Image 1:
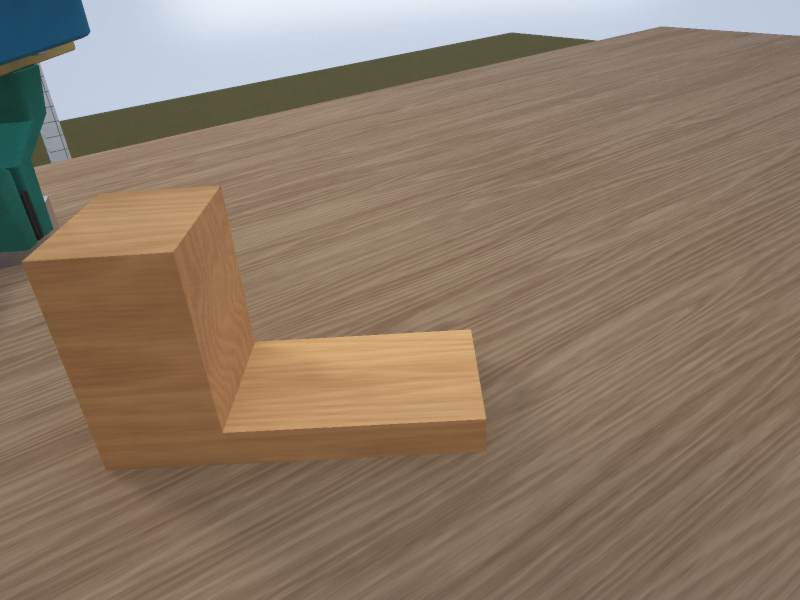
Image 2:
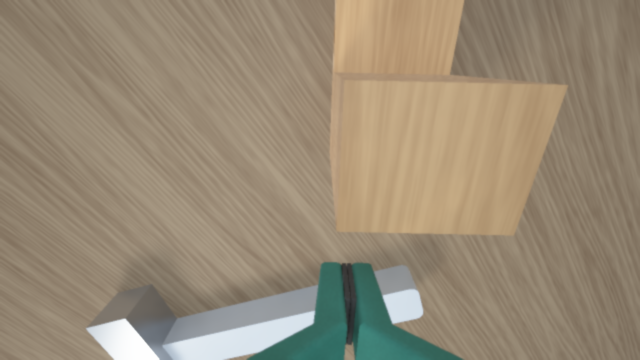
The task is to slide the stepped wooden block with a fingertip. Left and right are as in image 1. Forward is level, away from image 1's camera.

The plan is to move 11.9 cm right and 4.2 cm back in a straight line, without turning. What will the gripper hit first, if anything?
The stepped wooden block
